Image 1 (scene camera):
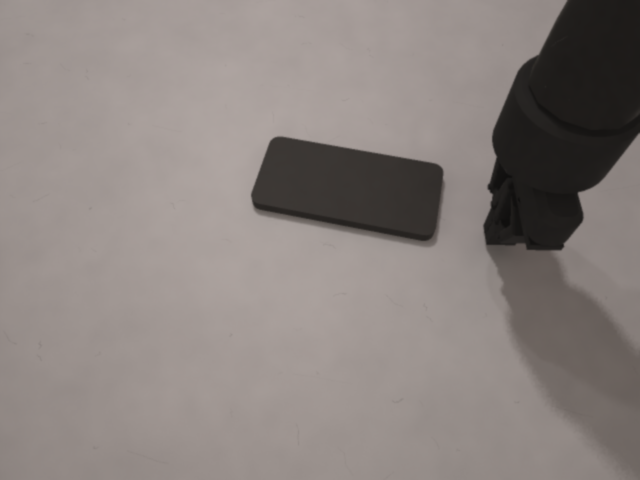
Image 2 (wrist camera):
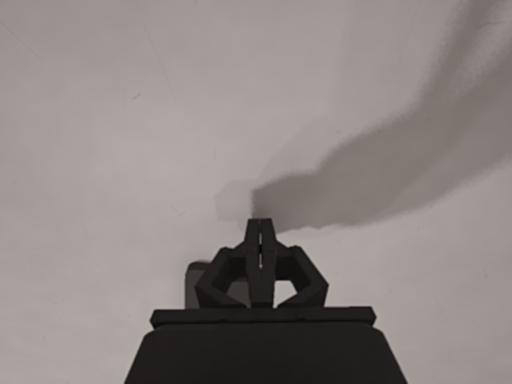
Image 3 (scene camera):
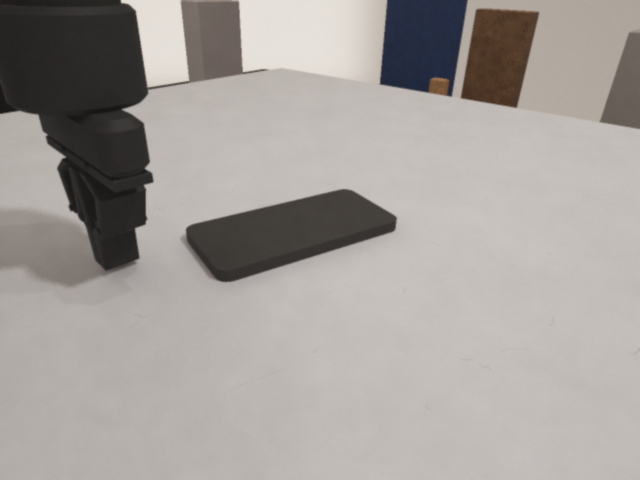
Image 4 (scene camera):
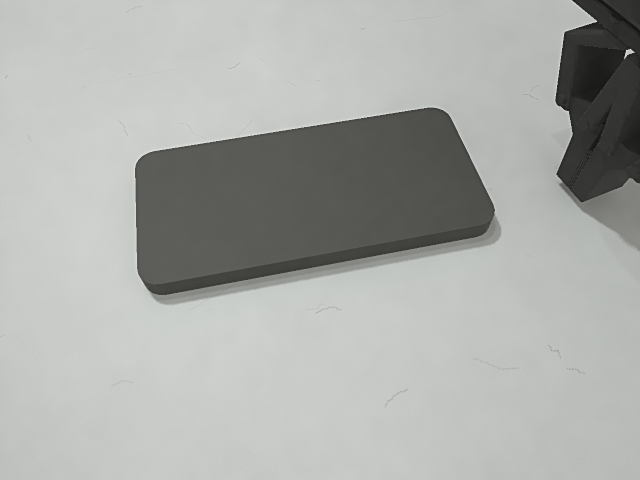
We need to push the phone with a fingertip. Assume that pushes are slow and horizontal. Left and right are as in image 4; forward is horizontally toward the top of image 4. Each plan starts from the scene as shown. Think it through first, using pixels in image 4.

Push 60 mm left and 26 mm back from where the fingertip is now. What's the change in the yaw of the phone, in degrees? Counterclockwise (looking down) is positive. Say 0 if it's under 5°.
Center of mass: (309, 192)
Path: (588, 180) to (460, 229)
Looking along the push, its line passes 44 mm left of the center of mass.
Pushing on the left turns it clockwise.
Answer: -9

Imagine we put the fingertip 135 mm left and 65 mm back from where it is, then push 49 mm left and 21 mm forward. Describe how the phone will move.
Center of mass: (309, 192)
Path: (275, 315) to (156, 269)
Looking along the push, its line passes 59 mm left of the center of mass.
Pushing on the left turns it clockwise.
Answer: It slides, and turns clockwise by about 15° (seen from above).

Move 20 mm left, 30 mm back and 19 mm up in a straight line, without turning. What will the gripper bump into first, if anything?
Path of the gripper's tip: (588, 180) to (576, 208)
Height above the table: 5 mm to 23 mm
Nothing is in the way.
Answer: Nothing
